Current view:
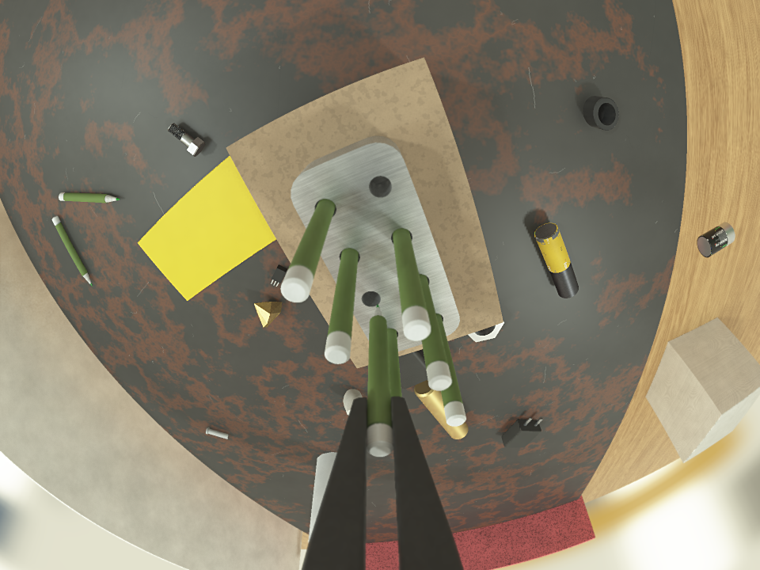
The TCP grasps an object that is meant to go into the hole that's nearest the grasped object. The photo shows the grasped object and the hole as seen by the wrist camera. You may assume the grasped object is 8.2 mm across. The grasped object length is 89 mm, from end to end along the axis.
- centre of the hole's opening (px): [371, 299]
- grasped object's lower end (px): [377, 305]
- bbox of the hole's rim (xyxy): [361, 291, 380, 306]
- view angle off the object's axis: 30 degrees
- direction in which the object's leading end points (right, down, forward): [-0.01, -0.45, 0.89]
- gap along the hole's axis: 3.1 mm
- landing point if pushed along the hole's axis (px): [377, 301]
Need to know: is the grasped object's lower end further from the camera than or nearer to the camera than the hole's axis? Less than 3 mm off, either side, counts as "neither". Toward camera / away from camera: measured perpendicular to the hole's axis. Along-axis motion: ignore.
neither
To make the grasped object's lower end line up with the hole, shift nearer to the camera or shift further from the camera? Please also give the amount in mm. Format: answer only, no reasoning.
nearer, 1.6 mm
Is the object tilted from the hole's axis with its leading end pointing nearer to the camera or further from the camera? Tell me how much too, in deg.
further, 6 degrees
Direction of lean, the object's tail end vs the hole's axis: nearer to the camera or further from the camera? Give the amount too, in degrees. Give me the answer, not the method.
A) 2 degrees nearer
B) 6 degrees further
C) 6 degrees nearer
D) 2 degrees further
C
